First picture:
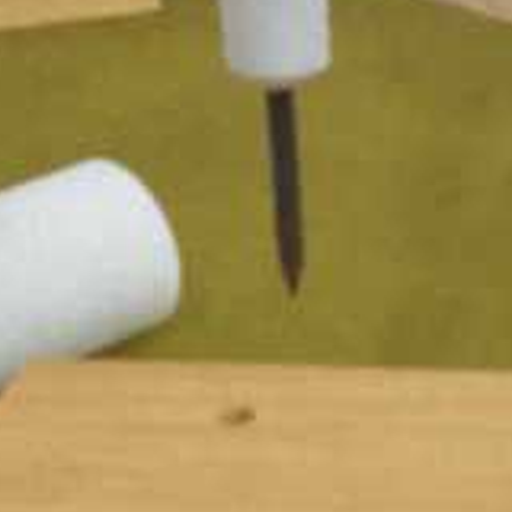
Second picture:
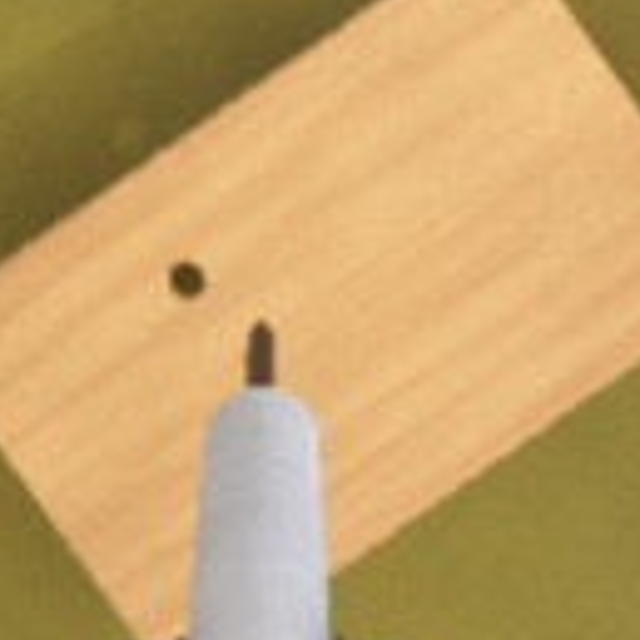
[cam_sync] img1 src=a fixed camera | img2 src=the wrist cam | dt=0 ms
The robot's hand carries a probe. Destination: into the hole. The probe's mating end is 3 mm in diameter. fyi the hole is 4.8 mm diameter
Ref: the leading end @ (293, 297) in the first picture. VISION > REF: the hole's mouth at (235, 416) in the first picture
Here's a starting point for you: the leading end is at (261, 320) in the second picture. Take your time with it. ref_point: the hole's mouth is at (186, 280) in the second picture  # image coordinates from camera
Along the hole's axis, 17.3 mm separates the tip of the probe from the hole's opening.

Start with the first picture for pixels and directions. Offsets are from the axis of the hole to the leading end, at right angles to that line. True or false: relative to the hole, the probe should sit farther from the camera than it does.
True

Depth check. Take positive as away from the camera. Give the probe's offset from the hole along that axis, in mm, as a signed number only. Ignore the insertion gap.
-6.6

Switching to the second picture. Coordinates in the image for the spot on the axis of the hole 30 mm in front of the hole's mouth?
(152, 396)

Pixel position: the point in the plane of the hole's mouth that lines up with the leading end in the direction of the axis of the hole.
(271, 260)

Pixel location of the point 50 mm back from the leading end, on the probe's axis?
(258, 581)

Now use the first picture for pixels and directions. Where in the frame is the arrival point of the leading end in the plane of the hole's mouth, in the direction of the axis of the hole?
(309, 434)

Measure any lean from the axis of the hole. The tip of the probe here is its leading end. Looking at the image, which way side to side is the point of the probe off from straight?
Left

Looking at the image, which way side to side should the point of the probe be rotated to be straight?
Right

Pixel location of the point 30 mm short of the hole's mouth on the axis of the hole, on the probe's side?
(202, 173)

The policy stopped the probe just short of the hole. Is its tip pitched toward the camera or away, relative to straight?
Its tip is pitched away from the camera.

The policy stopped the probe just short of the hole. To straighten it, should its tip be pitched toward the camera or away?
Its tip should be pitched toward the camera.
